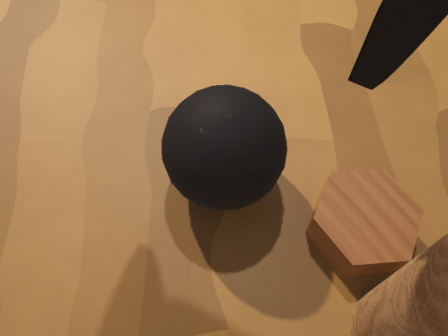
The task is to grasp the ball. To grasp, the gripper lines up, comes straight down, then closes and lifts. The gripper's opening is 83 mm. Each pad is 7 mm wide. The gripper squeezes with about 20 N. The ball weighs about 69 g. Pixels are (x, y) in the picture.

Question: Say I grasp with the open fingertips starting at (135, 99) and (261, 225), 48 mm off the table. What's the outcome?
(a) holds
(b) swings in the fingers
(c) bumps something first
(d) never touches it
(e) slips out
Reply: e
